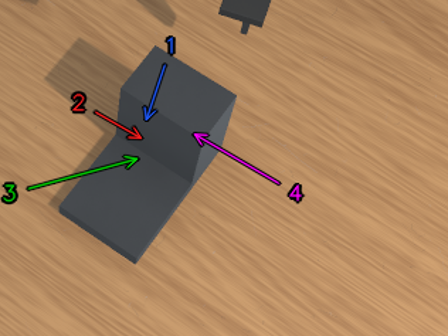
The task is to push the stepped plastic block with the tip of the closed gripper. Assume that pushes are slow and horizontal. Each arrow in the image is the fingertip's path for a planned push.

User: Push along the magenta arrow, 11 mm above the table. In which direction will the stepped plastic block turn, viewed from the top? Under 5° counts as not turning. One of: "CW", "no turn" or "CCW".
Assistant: CCW
